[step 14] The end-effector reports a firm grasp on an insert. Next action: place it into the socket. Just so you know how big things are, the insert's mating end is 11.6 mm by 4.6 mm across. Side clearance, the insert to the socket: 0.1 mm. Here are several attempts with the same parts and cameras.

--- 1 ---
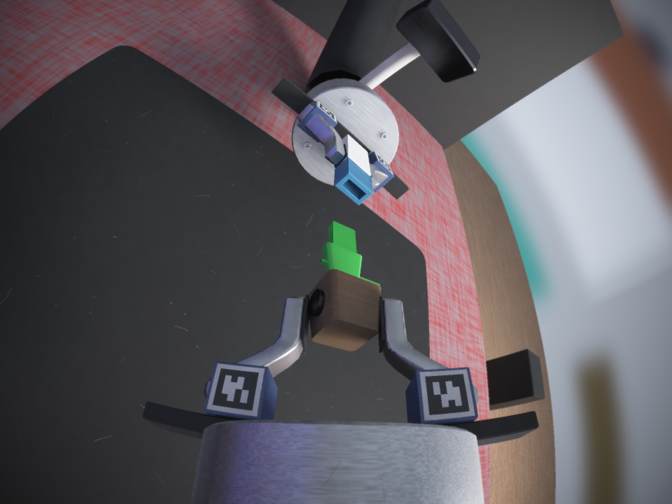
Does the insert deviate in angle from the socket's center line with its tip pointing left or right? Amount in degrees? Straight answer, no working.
1° left

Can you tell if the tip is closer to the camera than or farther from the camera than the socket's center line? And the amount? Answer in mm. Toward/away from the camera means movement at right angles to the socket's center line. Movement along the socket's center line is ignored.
10.0 mm farther

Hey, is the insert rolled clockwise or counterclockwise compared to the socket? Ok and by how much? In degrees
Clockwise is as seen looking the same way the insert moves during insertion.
14° counterclockwise

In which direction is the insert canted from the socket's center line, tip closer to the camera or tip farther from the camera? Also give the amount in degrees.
1° closer
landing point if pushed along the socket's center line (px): (342, 206)

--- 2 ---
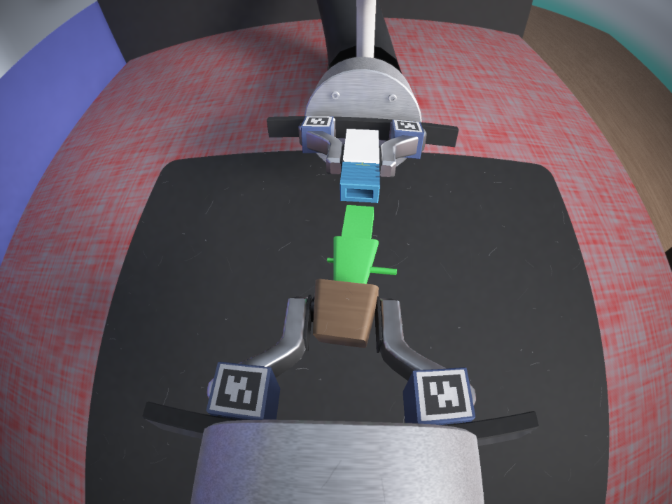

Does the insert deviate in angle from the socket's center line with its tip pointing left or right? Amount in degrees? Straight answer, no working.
4° right

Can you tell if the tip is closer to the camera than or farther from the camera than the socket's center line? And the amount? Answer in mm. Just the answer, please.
1.8 mm farther

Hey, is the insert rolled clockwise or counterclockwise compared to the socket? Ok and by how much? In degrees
4° counterclockwise

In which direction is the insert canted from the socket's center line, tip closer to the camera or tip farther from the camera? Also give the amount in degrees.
11° closer
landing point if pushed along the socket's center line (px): (361, 197)
